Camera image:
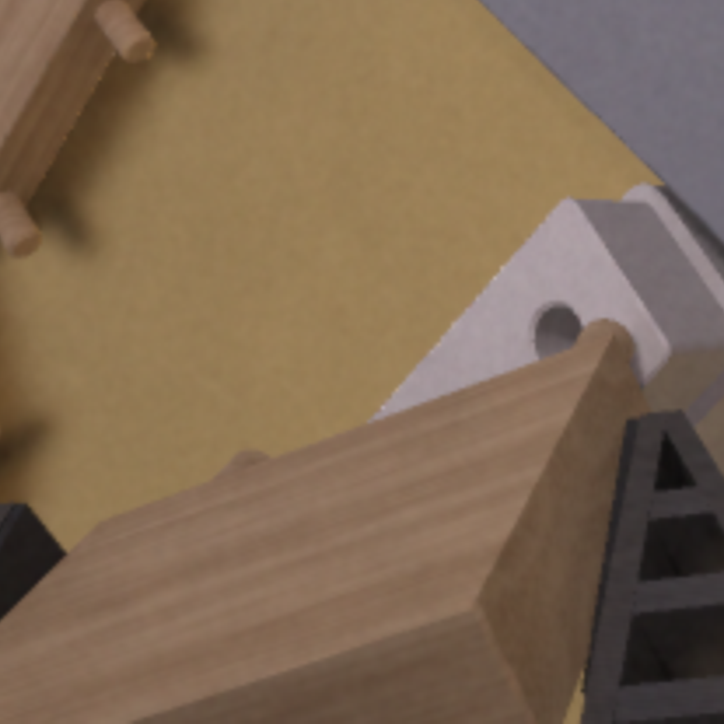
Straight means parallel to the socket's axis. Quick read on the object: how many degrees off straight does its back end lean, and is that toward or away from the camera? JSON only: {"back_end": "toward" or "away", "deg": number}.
{"back_end": "toward", "deg": 18}

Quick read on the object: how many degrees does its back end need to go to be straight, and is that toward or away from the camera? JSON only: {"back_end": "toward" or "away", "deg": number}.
{"back_end": "away", "deg": 18}

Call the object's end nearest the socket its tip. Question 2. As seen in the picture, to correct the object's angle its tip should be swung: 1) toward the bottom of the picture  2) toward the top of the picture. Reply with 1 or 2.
1

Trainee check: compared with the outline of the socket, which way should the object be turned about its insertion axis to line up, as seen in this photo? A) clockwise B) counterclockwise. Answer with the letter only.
B

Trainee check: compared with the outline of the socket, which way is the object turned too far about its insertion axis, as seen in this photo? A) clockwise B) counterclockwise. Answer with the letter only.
A

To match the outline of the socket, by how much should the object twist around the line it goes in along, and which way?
Anticlockwise, 26°.

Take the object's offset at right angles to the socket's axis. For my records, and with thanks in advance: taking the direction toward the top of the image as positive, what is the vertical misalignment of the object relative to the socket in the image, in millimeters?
+6.5 mm

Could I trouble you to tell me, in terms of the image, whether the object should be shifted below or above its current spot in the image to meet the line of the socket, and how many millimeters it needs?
Below, 6.5 mm

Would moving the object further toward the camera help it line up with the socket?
No

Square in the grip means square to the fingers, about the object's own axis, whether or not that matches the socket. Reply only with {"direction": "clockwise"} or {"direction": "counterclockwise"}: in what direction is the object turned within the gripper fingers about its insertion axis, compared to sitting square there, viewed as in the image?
{"direction": "counterclockwise"}
